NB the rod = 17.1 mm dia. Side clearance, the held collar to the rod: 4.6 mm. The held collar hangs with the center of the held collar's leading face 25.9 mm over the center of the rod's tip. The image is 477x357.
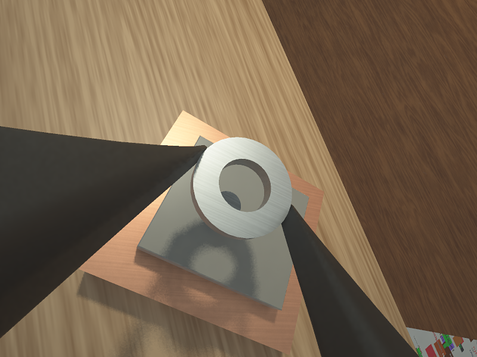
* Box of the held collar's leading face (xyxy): [190, 144, 284, 239]
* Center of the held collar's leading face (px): (240, 189)
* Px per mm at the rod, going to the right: 1.6
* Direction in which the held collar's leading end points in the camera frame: [-0.33, 0.32, 0.89]
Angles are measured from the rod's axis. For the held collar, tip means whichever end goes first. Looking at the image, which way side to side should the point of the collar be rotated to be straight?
Left
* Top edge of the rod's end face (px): (227, 191)
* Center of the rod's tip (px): (227, 204)
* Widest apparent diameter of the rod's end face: 29 px
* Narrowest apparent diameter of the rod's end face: 26 px
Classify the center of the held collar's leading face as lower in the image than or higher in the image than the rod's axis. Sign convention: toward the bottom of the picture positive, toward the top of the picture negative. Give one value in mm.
-1.1
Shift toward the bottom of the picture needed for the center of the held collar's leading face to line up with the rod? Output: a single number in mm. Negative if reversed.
1.1
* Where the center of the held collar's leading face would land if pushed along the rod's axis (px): (223, 202)
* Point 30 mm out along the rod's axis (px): (248, 189)
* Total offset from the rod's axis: 2.9 mm
